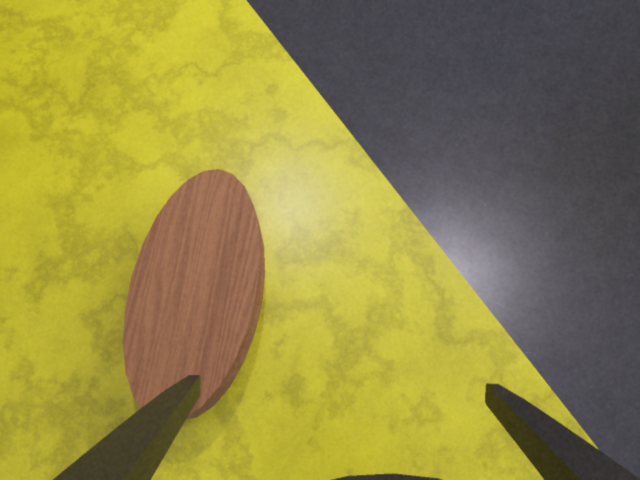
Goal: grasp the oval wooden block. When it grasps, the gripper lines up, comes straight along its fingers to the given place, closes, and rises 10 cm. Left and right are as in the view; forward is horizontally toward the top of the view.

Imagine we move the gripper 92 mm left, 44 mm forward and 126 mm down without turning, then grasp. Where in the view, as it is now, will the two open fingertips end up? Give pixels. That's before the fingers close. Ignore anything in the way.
[111, 319] and [265, 323]

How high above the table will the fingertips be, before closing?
33 mm

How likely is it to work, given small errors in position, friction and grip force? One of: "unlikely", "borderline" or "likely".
likely

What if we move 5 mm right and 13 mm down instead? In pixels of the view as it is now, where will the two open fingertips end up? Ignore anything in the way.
[222, 386] and [486, 394]

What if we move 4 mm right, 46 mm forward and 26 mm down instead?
[233, 276] and [459, 282]
